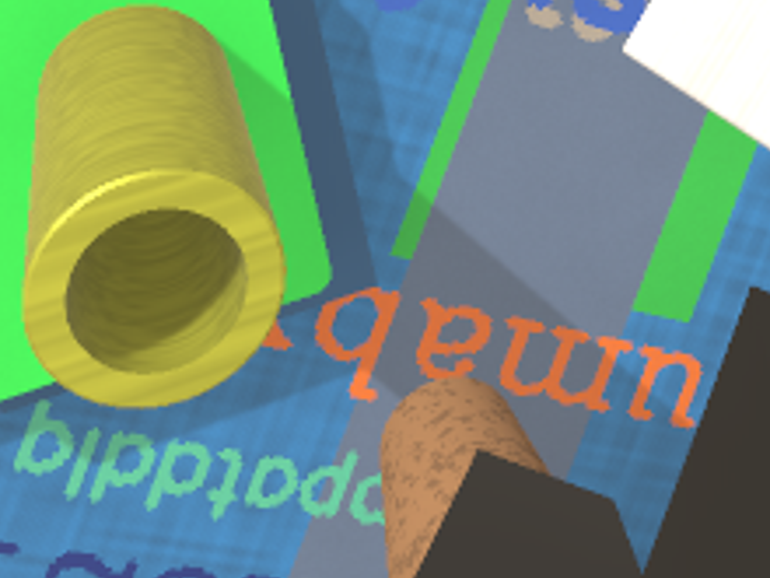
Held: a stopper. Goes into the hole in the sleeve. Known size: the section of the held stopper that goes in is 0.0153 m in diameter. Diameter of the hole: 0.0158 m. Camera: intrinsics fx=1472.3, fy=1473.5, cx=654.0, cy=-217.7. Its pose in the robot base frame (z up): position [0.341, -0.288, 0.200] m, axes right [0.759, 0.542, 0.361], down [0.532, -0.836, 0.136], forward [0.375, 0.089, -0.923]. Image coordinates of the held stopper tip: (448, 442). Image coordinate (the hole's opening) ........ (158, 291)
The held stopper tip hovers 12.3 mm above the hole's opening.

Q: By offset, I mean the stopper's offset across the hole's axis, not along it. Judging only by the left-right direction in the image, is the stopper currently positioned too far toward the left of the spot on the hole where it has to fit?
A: No

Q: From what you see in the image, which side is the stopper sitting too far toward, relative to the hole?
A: The right

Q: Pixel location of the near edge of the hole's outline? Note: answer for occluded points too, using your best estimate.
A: (135, 214)

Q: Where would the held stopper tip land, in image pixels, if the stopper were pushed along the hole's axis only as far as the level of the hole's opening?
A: (419, 373)

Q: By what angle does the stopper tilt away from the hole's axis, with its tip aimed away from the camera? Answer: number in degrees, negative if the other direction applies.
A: 3

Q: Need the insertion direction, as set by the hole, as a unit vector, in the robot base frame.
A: [0.00, 0.00, -1.00]

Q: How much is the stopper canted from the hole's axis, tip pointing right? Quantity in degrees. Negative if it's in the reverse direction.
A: 3

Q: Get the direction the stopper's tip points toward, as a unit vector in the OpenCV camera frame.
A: [-0.30, -0.09, 0.95]

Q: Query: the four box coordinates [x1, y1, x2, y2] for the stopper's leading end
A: [380, 376, 514, 508]

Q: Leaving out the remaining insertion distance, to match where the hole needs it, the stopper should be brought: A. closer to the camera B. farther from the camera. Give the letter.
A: A

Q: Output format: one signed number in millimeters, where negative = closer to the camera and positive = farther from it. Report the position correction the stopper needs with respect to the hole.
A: -17.6

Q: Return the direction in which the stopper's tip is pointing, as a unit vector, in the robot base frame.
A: [0.08, 0.00, -1.00]

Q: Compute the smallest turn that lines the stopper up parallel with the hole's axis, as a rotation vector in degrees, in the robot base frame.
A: [0, 5, 0]

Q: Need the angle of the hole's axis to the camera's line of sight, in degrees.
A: 26°

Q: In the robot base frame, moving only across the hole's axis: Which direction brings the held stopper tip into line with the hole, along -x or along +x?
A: -x

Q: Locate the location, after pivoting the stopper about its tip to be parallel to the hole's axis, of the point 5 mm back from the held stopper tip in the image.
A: (461, 474)

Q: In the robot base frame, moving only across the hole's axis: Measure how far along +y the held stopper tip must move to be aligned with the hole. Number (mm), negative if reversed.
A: -3.2
